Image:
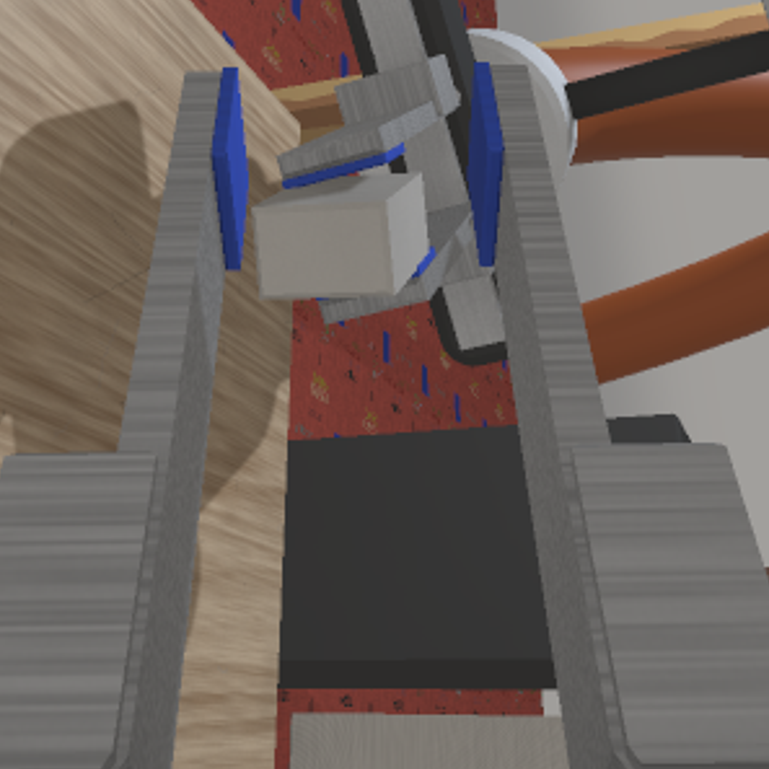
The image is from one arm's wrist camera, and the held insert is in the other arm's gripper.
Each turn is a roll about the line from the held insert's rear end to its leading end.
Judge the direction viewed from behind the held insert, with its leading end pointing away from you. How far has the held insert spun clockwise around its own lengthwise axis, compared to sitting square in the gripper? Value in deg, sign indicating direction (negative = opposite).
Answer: -11

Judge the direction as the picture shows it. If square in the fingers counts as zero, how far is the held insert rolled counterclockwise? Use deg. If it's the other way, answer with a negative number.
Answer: -11
